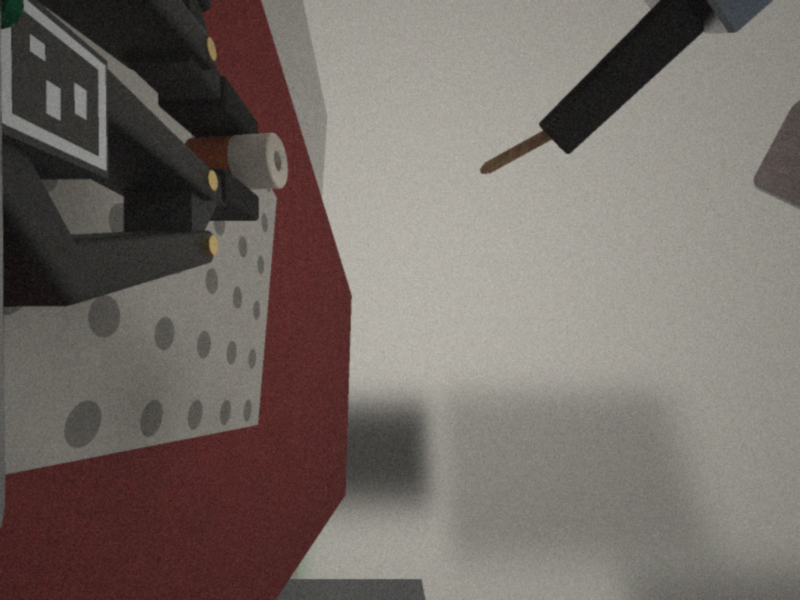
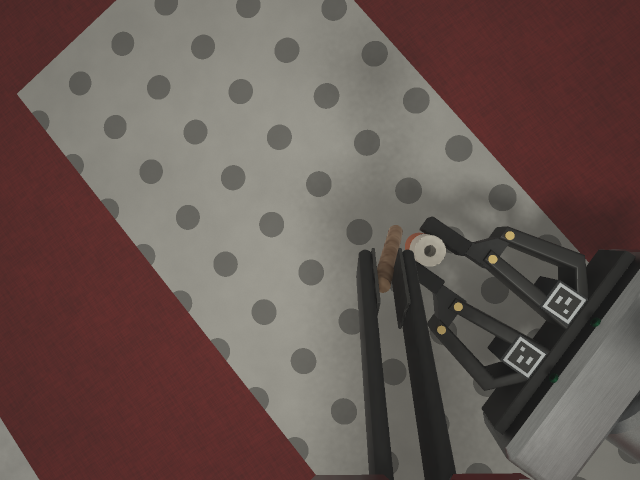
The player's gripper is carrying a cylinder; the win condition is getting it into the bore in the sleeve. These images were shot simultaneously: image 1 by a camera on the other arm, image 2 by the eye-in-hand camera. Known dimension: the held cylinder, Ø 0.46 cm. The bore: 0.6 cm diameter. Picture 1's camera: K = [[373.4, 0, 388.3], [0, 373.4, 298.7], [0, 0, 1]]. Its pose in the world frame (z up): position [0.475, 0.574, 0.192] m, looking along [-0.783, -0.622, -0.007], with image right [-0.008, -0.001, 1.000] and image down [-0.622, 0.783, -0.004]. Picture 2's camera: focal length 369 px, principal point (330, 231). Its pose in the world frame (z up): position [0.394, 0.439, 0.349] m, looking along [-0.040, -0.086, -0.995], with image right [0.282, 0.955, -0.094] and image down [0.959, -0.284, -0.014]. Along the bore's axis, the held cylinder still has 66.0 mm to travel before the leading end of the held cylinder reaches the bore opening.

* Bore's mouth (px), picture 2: (430, 251)
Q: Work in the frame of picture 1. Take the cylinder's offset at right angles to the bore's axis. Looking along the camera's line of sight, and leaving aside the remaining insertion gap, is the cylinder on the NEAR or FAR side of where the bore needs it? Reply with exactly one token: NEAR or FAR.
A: FAR
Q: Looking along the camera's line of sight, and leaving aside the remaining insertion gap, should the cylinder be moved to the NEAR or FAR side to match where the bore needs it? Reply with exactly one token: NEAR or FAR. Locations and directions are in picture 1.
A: NEAR
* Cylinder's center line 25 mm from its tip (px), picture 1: (542, 137)
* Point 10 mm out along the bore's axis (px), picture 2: (435, 253)
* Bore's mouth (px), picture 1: (278, 161)
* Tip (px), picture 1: (481, 171)
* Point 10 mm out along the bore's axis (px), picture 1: (309, 159)
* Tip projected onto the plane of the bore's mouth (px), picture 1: (310, 179)
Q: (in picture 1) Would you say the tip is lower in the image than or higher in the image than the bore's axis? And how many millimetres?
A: Lower, 6.4 mm
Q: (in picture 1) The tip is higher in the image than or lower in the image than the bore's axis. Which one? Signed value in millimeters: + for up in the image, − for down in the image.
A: -6.4
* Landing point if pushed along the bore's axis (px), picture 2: (375, 223)
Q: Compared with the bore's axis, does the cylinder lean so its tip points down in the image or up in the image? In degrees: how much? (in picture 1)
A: Down, 26°
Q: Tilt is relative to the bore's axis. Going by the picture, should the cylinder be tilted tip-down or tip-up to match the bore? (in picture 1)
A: tip-up
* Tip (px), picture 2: (396, 227)
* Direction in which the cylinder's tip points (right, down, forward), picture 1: [-0.88, 0.46, 0.10]
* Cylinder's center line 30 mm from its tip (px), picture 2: (384, 275)
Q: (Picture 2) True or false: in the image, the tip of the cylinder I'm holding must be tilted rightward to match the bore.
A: False
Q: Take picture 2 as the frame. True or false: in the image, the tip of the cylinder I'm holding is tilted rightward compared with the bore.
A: True
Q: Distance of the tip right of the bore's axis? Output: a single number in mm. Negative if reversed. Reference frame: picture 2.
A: -28.2
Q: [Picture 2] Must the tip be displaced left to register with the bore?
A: No
